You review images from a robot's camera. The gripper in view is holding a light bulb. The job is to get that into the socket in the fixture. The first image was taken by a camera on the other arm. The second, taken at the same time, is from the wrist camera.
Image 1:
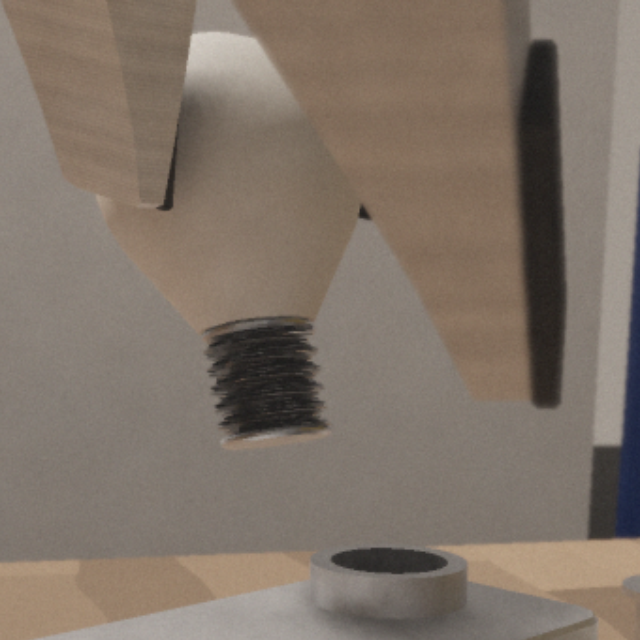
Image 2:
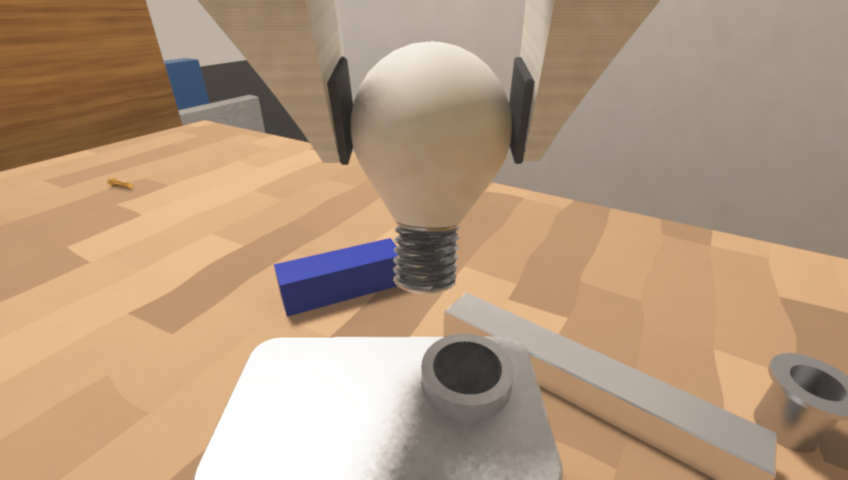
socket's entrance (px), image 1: (389,560)
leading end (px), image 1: (277,441)
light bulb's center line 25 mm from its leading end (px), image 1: (247,272)
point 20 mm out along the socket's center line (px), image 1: (392,431)
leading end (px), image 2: (424,282)
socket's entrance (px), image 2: (467,366)
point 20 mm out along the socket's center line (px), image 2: (472,306)
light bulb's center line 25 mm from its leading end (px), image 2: (428,188)
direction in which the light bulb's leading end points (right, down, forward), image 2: [-0.05, 0.96, 0.26]
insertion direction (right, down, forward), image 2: [-0.02, 0.86, 0.52]
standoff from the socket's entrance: 18 mm
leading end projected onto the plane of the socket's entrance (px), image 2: (424,332)
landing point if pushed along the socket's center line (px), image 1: (277,556)
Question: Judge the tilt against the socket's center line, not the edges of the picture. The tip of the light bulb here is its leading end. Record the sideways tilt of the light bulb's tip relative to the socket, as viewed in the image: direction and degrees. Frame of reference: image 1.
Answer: Right, 10°
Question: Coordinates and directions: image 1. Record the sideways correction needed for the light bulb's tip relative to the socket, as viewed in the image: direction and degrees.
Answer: Left, 10°
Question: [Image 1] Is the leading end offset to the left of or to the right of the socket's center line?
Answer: left
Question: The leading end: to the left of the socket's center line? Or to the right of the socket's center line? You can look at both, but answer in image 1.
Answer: left
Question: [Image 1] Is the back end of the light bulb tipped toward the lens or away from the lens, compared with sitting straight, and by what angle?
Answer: Away from the lens, 13°
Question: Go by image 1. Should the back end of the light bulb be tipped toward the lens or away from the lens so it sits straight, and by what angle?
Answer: Toward the lens, 13°
